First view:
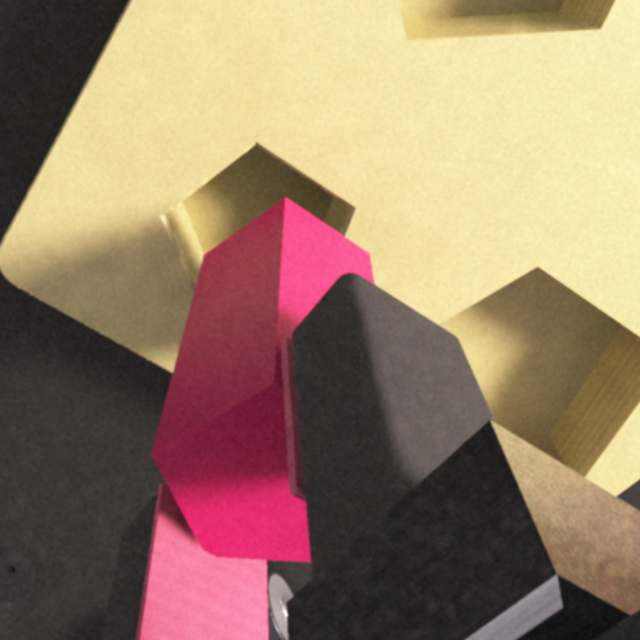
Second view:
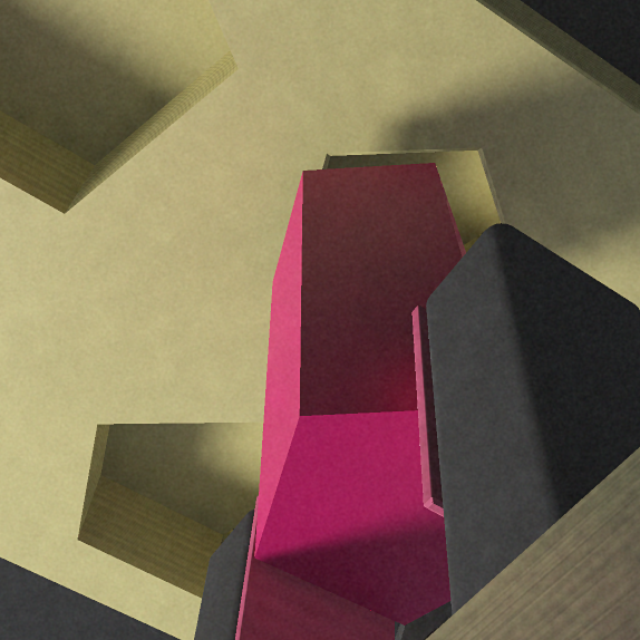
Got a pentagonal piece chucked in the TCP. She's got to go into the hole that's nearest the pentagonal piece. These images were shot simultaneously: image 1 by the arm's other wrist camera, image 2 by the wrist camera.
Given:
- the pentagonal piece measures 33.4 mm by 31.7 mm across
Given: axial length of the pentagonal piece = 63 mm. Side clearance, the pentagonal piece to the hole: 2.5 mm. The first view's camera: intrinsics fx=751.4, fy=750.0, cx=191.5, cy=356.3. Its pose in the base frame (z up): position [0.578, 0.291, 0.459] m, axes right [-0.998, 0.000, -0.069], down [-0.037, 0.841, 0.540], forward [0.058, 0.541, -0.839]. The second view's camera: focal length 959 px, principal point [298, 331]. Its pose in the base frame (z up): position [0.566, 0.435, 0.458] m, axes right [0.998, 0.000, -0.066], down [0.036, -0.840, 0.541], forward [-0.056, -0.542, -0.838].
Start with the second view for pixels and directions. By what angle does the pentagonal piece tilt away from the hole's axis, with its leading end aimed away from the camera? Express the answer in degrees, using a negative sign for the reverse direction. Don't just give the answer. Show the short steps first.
If it were straight, the pentagonal piece would be seen about 28° from end-on
It's seen about 28° from end-on
Its tail end leans 28 - 28 = 0°
Answer: 0
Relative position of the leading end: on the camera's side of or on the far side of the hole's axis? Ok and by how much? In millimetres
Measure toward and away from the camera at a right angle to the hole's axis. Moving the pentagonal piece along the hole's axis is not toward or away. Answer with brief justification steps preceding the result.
The second view: leading end at [371, 247], hole at [404, 244]
The first view: leading end at [285, 278], hole at [257, 240]
Let g be the gap along the axis, d the offset away from the second view's camera, and s the offset to the right in the second view
s ≈ -5.6 mm
In the second view it looks 0.1 mm out along the axis: 0.46 g + 0.88 d + 0.03 s = 0.1
In the first view it looks 7.8 mm out along the axis: 0.41 g - 0.91 d + 0.01 s = 7.8
Solving: g = 9.2 mm, d = -4.5 mm
Answer: 4.5 mm to the camera's side
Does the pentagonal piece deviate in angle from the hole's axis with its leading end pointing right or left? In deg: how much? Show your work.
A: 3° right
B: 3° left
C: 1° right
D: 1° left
Leading end at [371, 247]
50 mm back along its center line: [394, 439]
If it were straight, that would be at [369, 441]
The difference has a component of 24.2 px right
At about 8.34 px/mm, that's 24.2 / 8.34 = 2.9 mm
Its tail end leans asin(2.9 / 50) = 3° that way, so its leading end points left
Answer: B
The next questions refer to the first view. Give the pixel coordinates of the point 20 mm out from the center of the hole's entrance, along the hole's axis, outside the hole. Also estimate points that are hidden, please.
[257, 283]
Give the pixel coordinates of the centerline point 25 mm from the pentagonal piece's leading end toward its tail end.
[282, 341]
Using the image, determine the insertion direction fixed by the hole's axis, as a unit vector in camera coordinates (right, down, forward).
[0.07, -0.54, 0.84]
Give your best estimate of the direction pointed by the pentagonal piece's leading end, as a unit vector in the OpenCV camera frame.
[0.13, -0.54, 0.83]
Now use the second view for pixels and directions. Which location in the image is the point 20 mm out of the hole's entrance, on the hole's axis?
[407, 304]
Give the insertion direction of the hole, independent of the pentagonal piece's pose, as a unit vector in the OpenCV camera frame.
[0.07, -0.54, 0.84]
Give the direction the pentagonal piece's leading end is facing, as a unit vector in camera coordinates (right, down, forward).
[0.01, -0.54, 0.84]
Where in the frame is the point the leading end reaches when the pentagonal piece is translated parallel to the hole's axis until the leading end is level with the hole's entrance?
[371, 222]
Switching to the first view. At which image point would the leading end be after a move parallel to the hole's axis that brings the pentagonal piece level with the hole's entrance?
[284, 259]
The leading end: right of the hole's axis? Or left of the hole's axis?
Right
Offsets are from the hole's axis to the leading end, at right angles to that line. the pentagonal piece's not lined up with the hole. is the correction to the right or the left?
to the left
